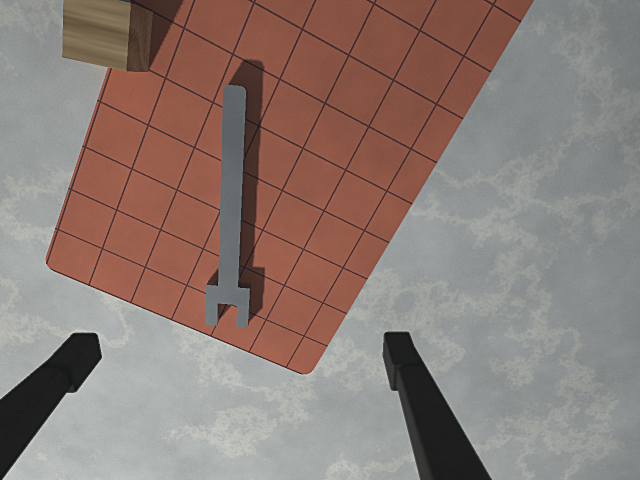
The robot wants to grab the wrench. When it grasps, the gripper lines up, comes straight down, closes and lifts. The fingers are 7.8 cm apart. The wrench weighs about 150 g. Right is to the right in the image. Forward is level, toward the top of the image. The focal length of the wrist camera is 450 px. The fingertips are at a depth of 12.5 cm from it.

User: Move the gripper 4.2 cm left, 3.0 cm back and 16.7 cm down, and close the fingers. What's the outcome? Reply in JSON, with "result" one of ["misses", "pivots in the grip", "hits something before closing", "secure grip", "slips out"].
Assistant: {"result": "misses"}

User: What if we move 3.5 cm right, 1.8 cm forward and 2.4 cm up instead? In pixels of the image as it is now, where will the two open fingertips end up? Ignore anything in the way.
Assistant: (203, 334) and (566, 332)

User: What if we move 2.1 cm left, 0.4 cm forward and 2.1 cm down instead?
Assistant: (59, 298) and (306, 297)

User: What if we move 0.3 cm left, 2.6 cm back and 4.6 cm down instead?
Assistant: (156, 338) and (355, 337)

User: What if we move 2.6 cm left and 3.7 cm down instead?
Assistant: (74, 287) and (296, 287)

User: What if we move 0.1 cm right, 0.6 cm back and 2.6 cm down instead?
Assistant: (142, 318) and (375, 317)

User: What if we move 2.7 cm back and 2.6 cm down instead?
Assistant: (146, 369) and (368, 368)

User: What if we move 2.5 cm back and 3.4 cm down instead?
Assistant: (153, 350) and (366, 349)

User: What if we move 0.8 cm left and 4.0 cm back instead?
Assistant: (95, 458) and (349, 457)
